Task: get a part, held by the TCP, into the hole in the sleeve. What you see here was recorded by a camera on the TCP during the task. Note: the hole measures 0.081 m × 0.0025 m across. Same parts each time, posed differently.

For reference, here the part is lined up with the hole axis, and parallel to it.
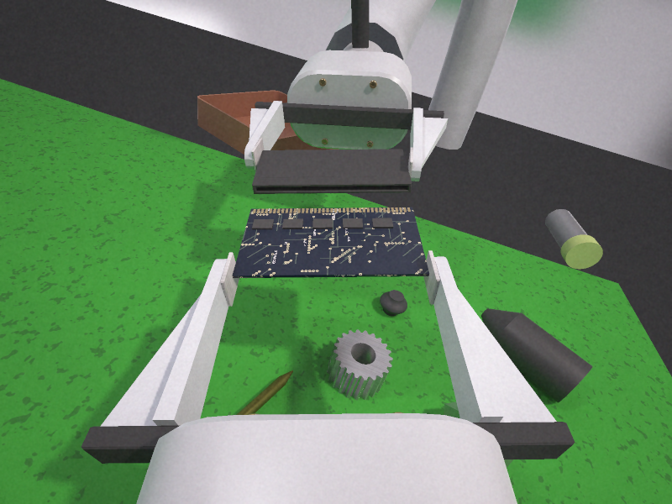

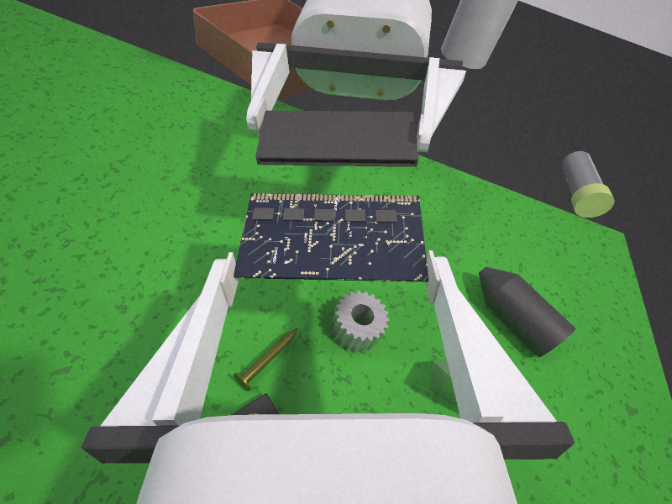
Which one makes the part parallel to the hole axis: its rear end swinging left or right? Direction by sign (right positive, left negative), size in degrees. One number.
0

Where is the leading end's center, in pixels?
(334, 195)

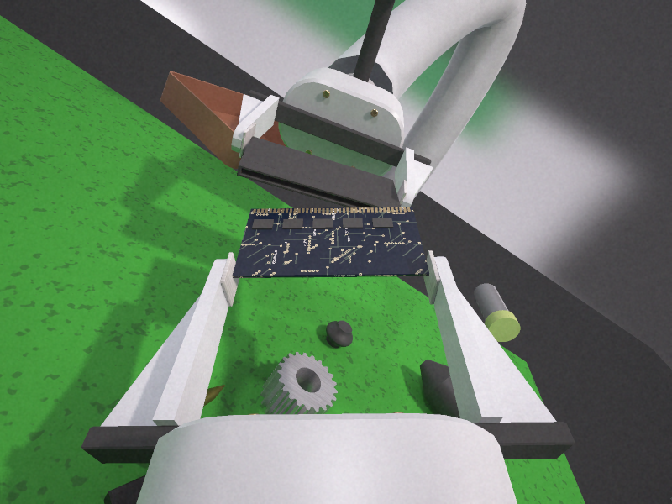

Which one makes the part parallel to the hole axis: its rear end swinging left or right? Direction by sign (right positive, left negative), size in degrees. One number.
0

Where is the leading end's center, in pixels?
(331, 209)

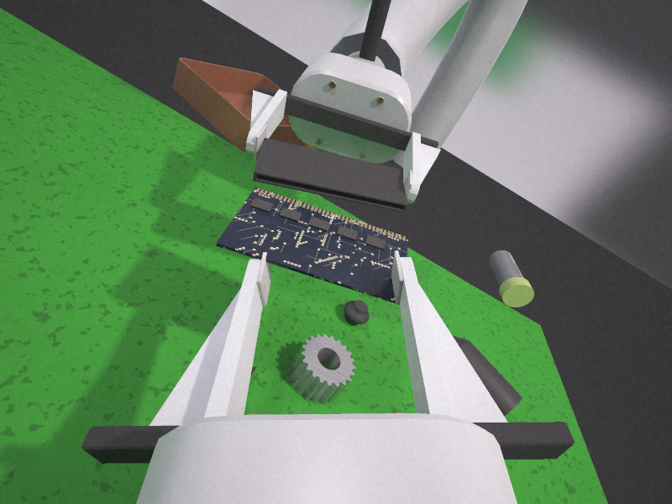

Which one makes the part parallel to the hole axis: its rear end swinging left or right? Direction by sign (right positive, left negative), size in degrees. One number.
+11

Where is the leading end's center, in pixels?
(332, 213)

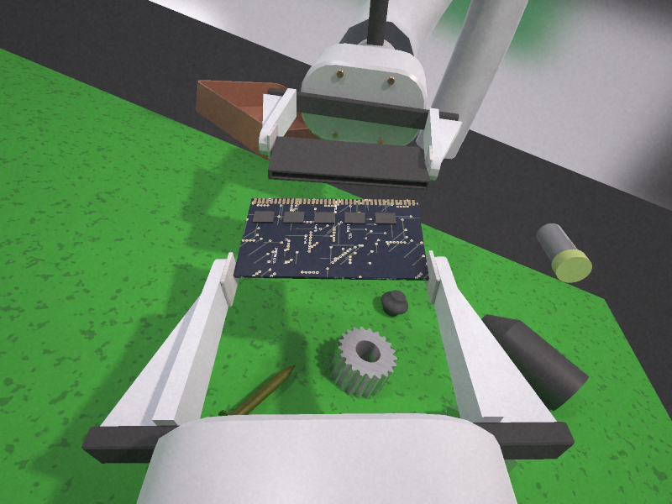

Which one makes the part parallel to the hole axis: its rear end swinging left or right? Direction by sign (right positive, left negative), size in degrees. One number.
+2

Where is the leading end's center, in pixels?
(334, 199)

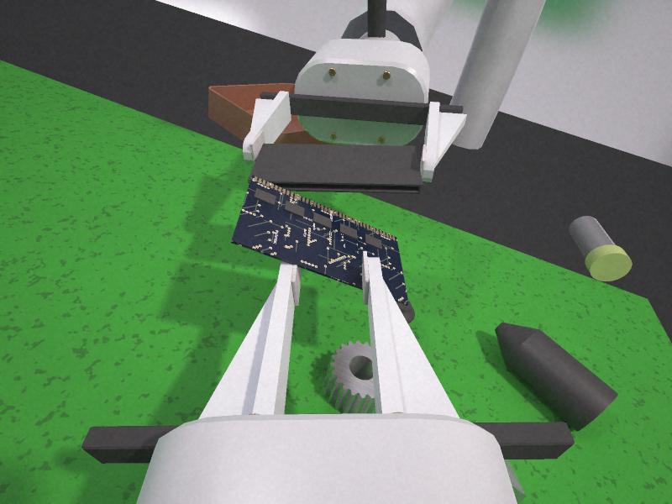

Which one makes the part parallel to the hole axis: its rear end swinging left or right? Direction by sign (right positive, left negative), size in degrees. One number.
-3

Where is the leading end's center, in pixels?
(328, 209)

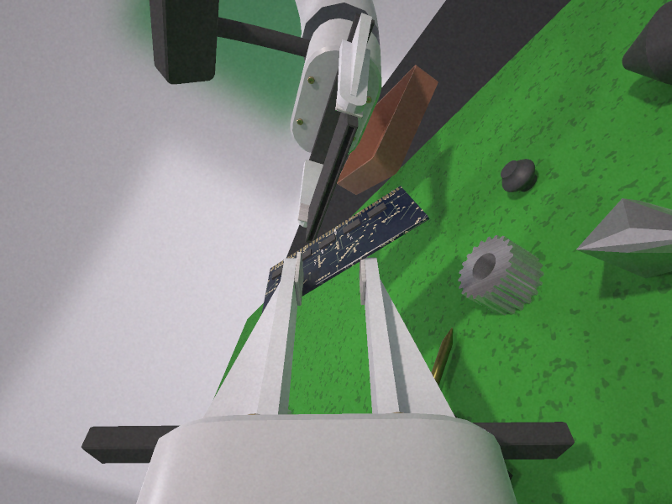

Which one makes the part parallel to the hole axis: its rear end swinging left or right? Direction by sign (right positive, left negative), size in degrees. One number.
-4

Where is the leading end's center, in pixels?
(333, 229)

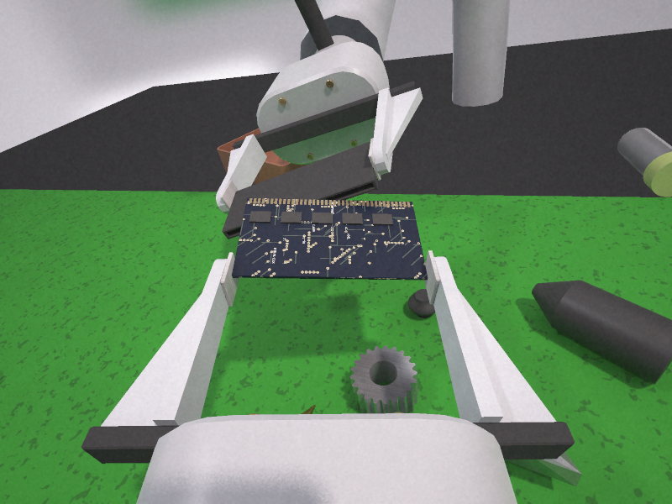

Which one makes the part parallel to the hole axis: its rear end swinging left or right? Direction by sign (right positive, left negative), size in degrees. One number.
-2

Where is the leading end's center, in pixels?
(330, 200)
